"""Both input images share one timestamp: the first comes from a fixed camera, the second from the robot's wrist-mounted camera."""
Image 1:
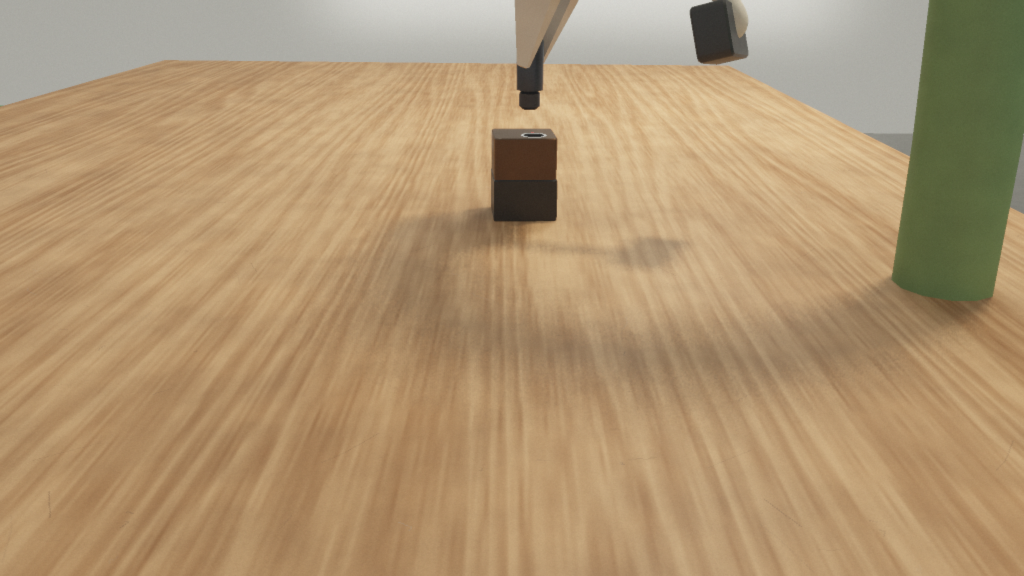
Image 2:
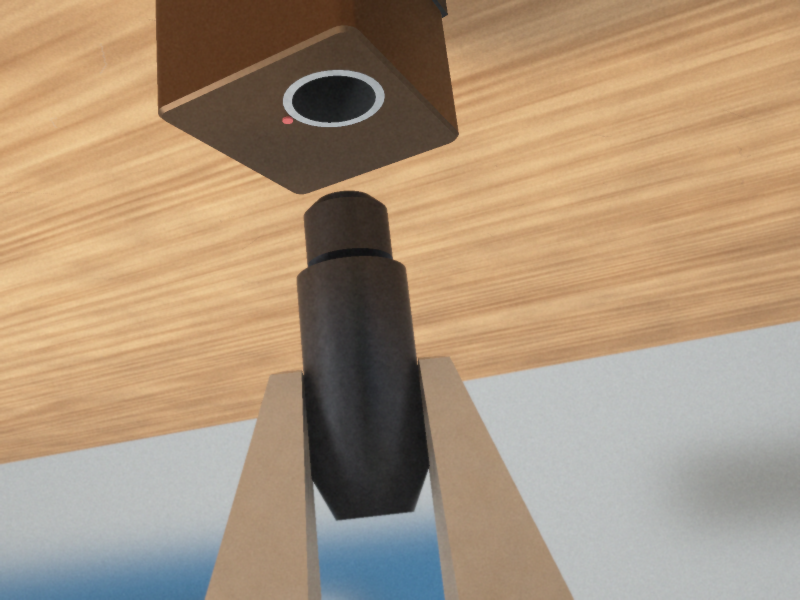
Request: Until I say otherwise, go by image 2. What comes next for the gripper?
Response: Shift the held plug 4 mm closer to the camera. Then push it straight in.
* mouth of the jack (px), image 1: (533, 135)
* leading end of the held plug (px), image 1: (529, 109)
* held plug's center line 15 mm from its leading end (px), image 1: (529, 88)
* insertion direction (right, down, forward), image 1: [-0.01, 0.94, 0.35]
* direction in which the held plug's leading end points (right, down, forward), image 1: [-0.01, 0.94, 0.35]
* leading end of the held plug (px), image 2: (344, 203)
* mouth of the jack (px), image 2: (334, 100)
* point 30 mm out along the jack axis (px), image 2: (349, 252)
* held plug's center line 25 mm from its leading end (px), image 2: (357, 335)
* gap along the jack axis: 19 mm
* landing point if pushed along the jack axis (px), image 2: (335, 111)
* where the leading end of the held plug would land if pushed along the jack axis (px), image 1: (529, 134)
